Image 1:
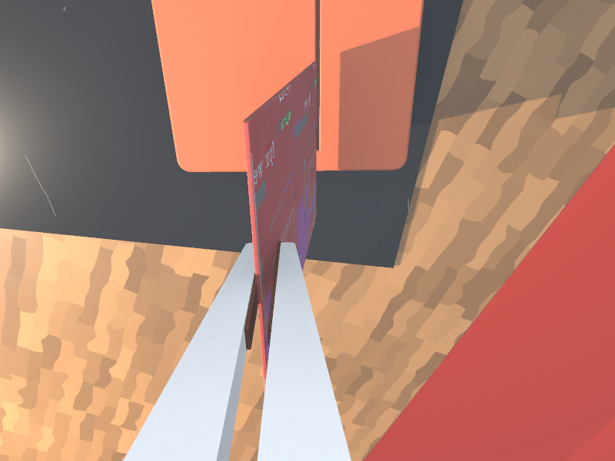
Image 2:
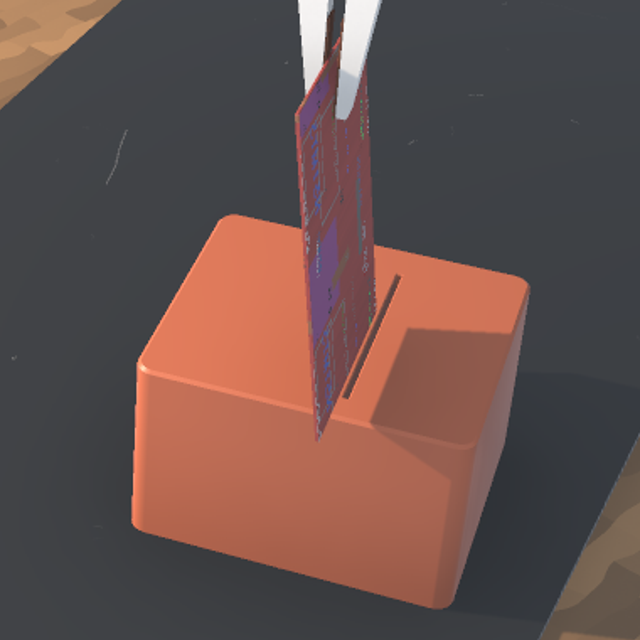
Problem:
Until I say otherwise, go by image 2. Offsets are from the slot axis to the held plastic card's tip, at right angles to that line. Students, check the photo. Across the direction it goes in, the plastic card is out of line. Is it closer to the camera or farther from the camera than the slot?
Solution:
Closer
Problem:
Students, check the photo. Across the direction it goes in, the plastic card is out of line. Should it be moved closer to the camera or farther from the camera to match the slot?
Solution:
Farther
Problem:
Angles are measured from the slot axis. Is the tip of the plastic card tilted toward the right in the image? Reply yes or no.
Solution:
yes
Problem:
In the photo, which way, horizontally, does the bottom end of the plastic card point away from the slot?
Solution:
Right
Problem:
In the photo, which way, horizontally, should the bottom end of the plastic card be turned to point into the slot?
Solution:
Left
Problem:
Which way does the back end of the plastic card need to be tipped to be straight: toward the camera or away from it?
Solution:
The back end needs to be tipped toward the camera.
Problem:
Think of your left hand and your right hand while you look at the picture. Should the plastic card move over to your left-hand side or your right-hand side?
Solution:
It should move over to the right-hand side.
